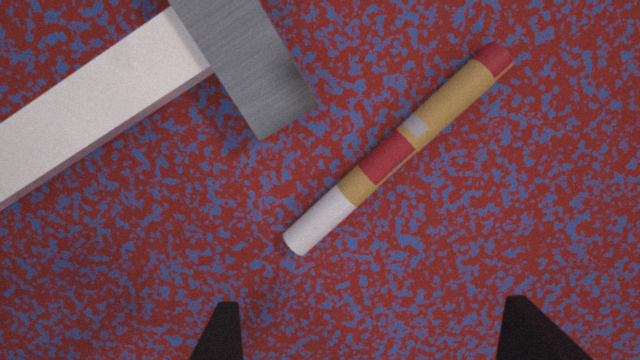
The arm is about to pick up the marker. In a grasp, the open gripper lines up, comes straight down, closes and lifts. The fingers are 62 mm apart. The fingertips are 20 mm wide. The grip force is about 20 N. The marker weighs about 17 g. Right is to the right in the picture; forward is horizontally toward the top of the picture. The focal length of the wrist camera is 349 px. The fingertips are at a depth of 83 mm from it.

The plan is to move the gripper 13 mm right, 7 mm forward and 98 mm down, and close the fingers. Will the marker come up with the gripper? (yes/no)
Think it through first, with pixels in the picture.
Open fingertips: (304, 183) and (427, 181)
Their height above the table: 14 mm
Way in: clear.
The fingers overlap it by 2 mm from their tips.
They meet a corner or a slope.
That's too steep for friction to hold.
Answer: no

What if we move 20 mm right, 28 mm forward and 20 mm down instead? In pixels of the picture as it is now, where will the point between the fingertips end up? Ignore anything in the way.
(436, 195)
